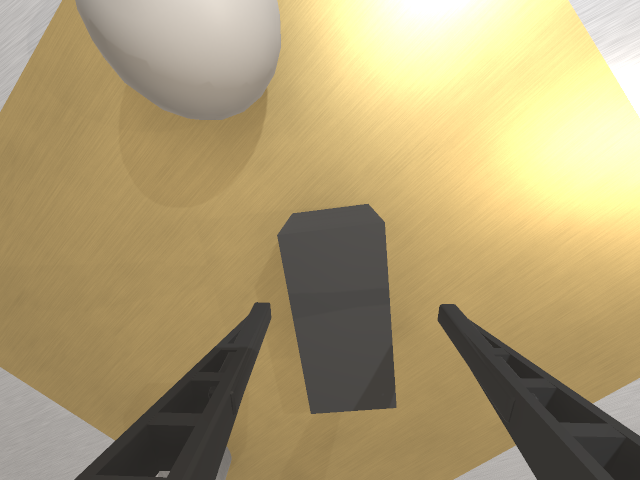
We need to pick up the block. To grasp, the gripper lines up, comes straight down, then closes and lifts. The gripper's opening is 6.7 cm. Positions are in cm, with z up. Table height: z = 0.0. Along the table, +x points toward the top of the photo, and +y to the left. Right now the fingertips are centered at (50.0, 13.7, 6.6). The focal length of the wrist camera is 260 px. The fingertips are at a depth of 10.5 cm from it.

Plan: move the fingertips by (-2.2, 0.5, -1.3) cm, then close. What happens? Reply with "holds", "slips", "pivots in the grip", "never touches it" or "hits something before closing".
never touches it

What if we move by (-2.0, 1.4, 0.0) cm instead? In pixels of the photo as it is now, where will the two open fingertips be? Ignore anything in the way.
(242, 351) and (398, 353)

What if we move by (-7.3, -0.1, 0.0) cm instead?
(280, 441) and (418, 445)

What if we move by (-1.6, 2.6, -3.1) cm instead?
(236, 303) and (360, 304)

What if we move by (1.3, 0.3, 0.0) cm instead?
(262, 282) and (434, 283)

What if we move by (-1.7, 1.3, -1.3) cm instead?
(252, 326) and (394, 327)

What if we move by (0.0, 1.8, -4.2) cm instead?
(255, 268) and (374, 269)

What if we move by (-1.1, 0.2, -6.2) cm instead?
(289, 272) and (393, 272)

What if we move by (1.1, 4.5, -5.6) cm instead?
(216, 242) and (326, 242)
